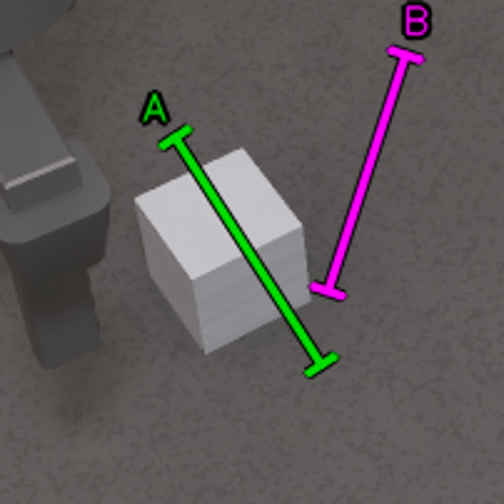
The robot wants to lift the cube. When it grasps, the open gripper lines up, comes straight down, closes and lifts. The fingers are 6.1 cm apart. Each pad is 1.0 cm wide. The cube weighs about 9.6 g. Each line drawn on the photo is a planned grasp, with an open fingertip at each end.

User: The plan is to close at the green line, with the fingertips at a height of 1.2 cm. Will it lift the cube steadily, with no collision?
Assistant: Yes.
